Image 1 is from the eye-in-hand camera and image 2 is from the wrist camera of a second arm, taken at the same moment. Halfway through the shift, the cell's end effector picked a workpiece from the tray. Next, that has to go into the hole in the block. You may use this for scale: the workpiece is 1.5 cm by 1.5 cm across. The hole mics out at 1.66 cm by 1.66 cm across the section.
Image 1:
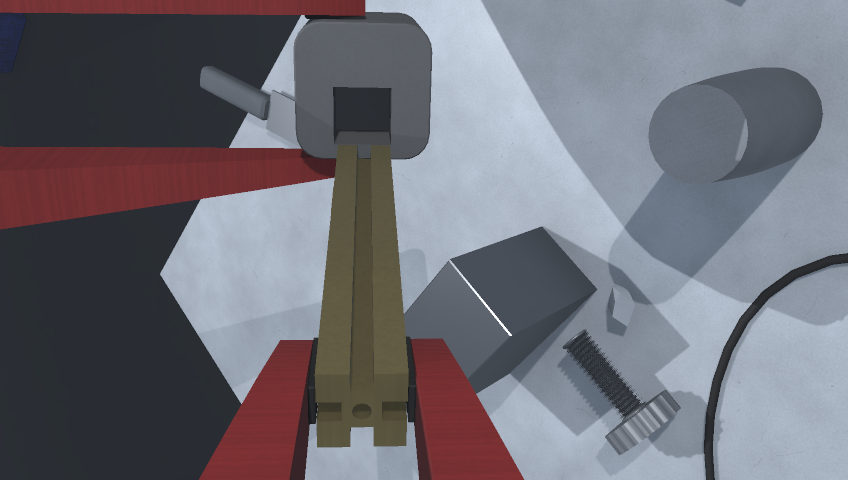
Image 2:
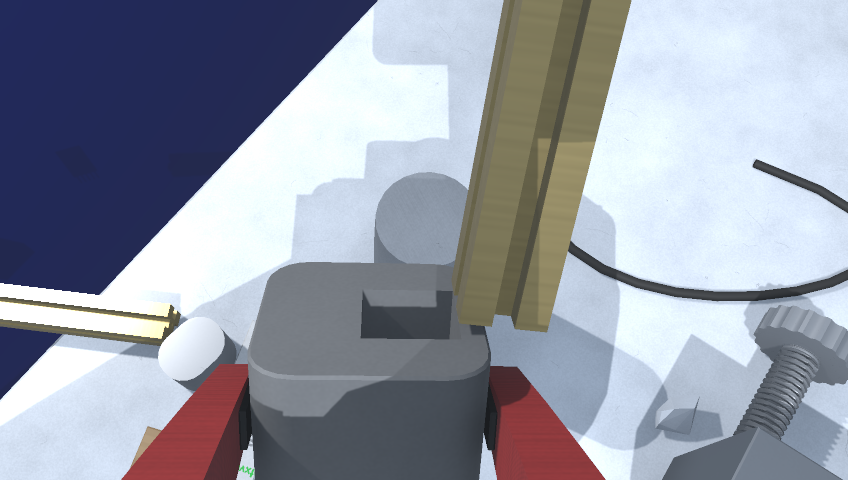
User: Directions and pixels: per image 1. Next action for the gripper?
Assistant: Tilt the workpiece's tail end 6 degrees toward the top of the picture, pivoting on its leading end. Move the workpiece 15.3 mm toward the top of the picture. Then slide it straight in.
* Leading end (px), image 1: (364, 169)
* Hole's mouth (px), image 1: (362, 116)
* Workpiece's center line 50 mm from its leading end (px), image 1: (363, 246)
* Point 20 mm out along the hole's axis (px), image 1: (362, 131)
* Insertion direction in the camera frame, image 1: [-0.08, -0.35, 0.93]
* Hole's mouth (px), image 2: (409, 313)
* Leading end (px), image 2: (497, 305)
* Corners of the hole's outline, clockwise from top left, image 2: (362, 289), (452, 290), (461, 339), (360, 338)
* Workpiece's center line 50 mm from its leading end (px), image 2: (560, 13)
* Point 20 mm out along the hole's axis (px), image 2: (414, 207)
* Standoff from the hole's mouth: 1.6 mm
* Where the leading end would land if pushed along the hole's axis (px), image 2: (496, 313)
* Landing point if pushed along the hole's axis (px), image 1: (363, 167)
